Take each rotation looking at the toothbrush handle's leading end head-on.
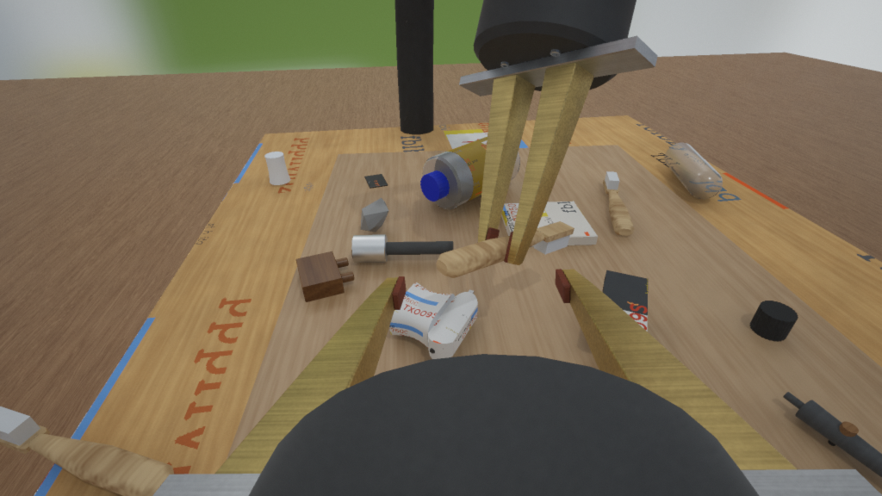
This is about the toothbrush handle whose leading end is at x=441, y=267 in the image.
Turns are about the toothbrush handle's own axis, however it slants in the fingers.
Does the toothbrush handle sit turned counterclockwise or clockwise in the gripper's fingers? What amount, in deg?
clockwise, 17 deg
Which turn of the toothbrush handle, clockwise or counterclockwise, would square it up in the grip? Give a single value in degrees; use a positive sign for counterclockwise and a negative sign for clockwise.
+17
